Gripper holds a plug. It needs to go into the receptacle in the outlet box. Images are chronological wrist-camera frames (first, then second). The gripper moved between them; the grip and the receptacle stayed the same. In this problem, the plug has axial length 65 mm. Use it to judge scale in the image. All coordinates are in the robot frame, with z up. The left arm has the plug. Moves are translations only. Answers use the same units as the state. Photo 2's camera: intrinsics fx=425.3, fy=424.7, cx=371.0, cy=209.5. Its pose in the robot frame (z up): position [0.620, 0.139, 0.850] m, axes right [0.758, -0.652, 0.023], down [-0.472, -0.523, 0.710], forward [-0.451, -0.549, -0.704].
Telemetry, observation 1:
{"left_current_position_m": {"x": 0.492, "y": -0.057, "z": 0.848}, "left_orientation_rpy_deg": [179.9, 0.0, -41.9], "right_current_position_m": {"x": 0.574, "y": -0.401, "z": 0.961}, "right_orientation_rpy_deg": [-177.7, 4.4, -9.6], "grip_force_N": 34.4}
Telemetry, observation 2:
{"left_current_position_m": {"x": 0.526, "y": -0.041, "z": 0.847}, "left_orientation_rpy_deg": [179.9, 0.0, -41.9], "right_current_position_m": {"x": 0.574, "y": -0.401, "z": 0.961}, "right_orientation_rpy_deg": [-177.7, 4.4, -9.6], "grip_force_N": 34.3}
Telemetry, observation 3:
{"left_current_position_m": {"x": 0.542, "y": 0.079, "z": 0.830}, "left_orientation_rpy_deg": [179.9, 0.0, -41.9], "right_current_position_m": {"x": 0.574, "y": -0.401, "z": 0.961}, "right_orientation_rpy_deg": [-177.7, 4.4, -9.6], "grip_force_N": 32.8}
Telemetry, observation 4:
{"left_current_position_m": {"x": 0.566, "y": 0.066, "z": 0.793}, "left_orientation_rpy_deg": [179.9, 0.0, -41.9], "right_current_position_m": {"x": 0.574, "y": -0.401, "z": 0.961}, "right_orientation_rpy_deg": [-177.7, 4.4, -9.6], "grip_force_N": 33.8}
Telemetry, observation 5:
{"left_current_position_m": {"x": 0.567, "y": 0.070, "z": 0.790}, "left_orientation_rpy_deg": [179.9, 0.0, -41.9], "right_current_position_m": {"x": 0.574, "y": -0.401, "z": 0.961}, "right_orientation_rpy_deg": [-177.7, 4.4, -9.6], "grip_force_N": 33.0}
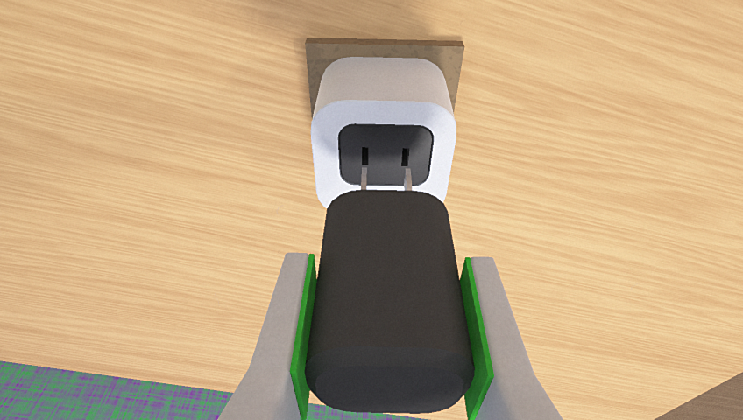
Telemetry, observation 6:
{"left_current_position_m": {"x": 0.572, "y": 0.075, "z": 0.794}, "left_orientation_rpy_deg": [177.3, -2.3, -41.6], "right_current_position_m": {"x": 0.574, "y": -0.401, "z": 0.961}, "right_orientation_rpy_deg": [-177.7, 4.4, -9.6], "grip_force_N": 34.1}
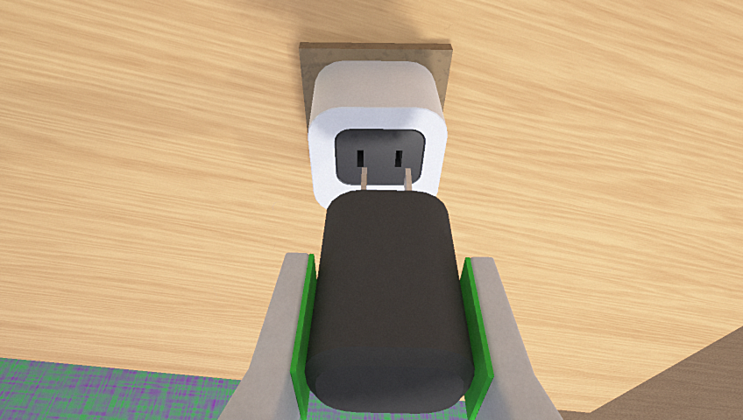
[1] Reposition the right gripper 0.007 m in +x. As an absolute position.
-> {"x": 0.581, "y": -0.401, "z": 0.961}
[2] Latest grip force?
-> 34.1 N
